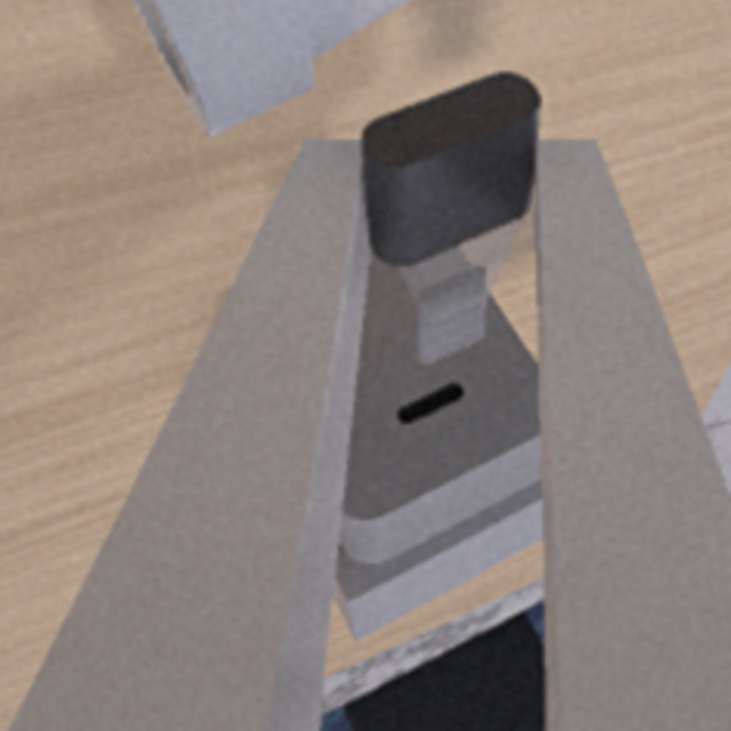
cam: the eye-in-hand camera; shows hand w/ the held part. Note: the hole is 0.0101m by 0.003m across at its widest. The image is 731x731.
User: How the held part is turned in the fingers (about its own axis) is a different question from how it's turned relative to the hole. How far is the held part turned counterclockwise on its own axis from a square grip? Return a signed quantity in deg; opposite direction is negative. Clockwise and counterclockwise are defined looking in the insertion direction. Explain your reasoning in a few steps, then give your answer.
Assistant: Across its leading end, its midline runs from (419, 361) to (481, 332)
Square in the fingers, that would run from (415, 346) to (485, 347)
So it's rolled about 30° counterclockwise
Answer: +30

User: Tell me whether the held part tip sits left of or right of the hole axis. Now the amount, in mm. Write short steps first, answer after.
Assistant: Leading end at (450, 346), hole at (430, 403)
Gap along the axis ≈ 25.1 mm
Pushed straight in, it lands at (453, 443)
Its miss has a component of 20.9 px right
Scale that way ≈ 7.37 px/mm
Offset = 20.9 / 7.37 = 2.8 mm
Answer: Right, 2.8 mm

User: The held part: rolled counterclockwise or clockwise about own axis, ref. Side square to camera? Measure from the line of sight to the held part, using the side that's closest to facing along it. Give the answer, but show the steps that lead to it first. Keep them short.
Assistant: Across its leading end, its midline runs from (419, 361) to (481, 332)
Square to the camera, that would run from (415, 346) to (485, 346)
So it's rolled about 29° counterclockwise
Answer: Counterclockwise

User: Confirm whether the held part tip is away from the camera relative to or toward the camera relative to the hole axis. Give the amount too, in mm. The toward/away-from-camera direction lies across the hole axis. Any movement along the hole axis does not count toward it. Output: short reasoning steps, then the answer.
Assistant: Leading end at (450, 346), hole at (430, 403)
Gap along the axis ≈ 25.1 mm
Pushed straight in, it lands at (453, 443)
Its miss has a component of 41.5 px toward the camera
Scale that way ≈ 6.59 px/mm
Offset = 41.5 / 6.59 = 6.3 mm
Answer: Toward, 6.3 mm

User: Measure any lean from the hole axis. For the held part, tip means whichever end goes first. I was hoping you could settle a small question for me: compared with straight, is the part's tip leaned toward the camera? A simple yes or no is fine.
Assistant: Yes

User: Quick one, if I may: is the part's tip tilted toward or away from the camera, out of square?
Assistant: Toward

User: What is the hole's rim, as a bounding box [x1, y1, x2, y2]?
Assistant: [396, 382, 464, 425]

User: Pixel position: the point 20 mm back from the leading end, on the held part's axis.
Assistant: (451, 245)

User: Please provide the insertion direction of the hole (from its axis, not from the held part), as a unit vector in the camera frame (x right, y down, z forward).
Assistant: [-0.03, 0.62, 0.79]

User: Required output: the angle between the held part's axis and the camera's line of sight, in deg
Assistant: 33 degrees

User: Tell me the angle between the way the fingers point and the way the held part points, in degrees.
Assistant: 77 degrees
